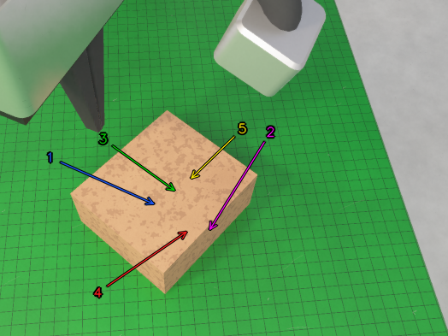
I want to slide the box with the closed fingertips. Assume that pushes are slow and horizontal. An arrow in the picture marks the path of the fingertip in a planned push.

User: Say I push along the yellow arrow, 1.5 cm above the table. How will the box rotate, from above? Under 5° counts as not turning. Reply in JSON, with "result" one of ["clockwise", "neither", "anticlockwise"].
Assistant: {"result": "neither"}
